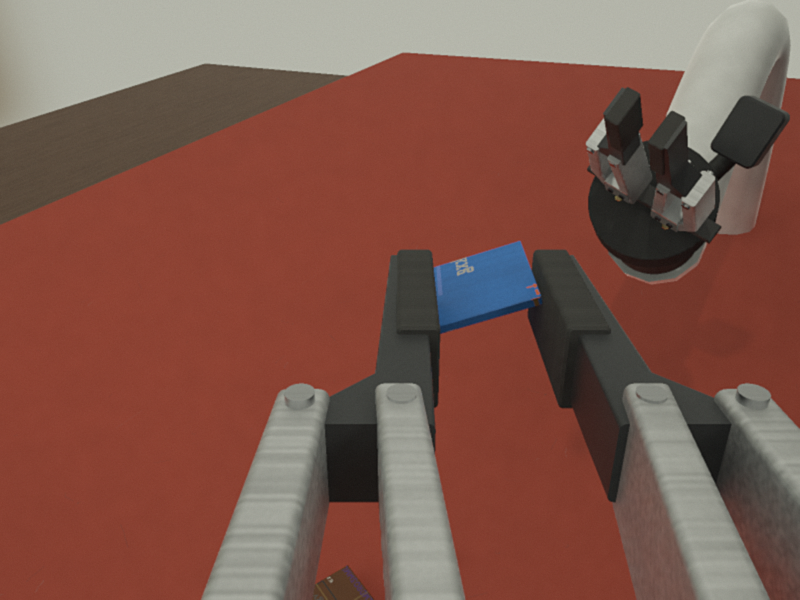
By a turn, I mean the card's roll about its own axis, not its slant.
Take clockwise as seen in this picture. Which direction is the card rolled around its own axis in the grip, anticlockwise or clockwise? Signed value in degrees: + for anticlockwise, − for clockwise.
19.1
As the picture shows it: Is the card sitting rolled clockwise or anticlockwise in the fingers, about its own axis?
anticlockwise
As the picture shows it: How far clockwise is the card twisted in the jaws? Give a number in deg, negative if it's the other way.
-19.1
